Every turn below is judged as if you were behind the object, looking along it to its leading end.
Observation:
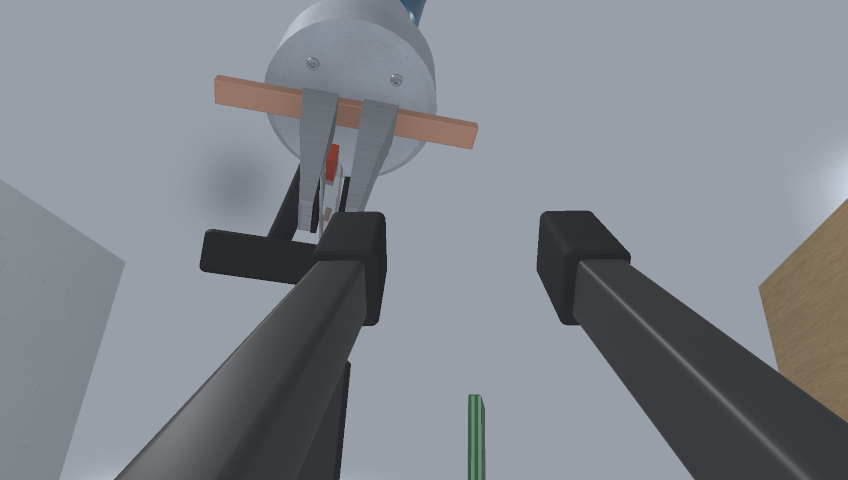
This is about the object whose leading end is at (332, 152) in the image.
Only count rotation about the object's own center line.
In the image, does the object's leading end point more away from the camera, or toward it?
Toward
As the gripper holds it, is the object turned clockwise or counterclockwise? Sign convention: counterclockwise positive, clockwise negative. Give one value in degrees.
6
